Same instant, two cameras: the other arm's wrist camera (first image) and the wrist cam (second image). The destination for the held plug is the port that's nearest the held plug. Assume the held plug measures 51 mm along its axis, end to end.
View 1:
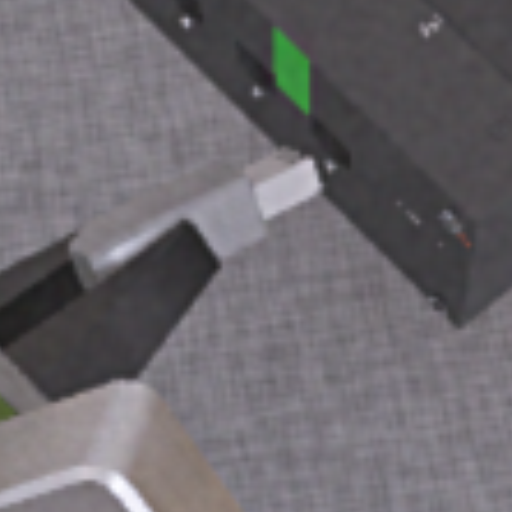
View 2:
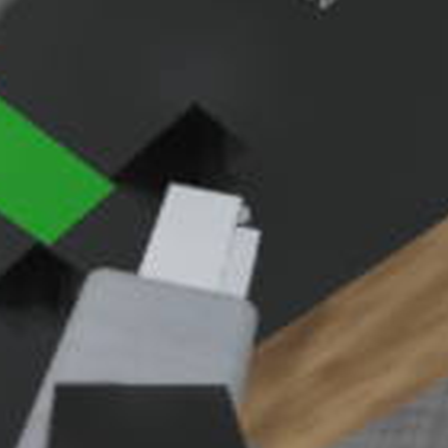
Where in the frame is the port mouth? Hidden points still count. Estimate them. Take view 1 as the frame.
(330, 143)
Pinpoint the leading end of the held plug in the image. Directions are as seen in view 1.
(303, 167)
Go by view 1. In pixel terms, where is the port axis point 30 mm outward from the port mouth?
(217, 228)
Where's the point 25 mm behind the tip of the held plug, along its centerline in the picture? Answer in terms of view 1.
(200, 218)
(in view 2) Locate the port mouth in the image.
(177, 164)
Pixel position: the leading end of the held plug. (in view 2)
(200, 238)
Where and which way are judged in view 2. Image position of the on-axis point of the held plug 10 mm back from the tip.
(178, 307)
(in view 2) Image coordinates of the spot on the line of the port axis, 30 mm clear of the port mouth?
(168, 393)
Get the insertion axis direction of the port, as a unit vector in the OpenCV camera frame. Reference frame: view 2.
[0.03, -0.72, 0.70]
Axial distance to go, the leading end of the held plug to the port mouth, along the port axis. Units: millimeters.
6 mm
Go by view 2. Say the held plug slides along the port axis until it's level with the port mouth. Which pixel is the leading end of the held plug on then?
(200, 197)
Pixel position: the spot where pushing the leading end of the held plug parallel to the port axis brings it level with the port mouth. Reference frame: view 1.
(326, 150)
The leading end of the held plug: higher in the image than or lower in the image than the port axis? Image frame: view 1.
Lower
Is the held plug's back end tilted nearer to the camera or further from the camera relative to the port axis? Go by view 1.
Nearer
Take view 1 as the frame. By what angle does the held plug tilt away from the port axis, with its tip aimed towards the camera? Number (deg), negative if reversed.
-4.3
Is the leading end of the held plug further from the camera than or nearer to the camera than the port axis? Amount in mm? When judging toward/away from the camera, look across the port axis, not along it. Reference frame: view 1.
5 mm further
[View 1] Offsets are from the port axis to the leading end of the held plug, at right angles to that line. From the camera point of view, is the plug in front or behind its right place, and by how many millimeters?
Behind, 5 mm
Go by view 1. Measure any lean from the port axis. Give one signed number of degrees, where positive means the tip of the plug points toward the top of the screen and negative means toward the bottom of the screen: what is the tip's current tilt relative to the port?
-9.8
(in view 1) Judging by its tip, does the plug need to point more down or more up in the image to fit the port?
up
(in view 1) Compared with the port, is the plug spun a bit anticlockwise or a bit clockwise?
anticlockwise
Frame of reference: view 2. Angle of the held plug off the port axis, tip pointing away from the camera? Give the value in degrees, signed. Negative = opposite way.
+0.2
